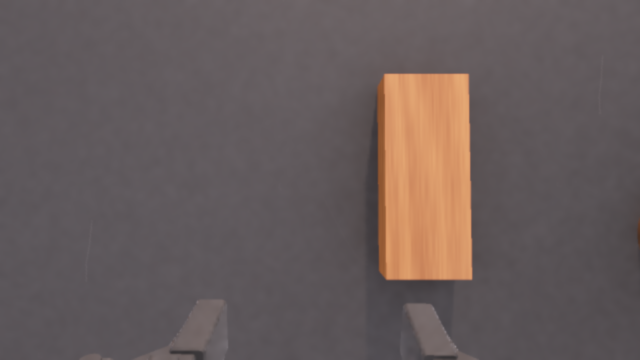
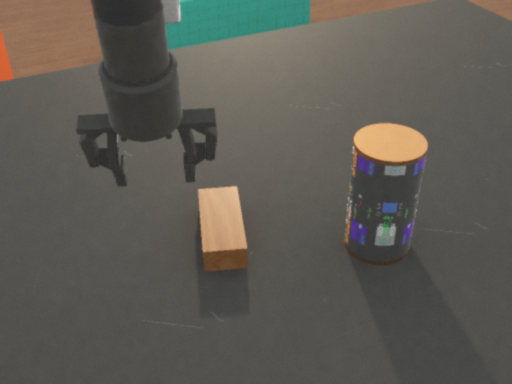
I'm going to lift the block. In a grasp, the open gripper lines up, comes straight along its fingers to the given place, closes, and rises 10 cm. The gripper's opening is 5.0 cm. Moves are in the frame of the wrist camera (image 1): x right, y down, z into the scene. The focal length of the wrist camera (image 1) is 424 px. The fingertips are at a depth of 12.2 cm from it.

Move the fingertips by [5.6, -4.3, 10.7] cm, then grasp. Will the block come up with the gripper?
Yes

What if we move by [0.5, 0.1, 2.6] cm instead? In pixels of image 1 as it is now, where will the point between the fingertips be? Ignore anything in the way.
[328, 304]
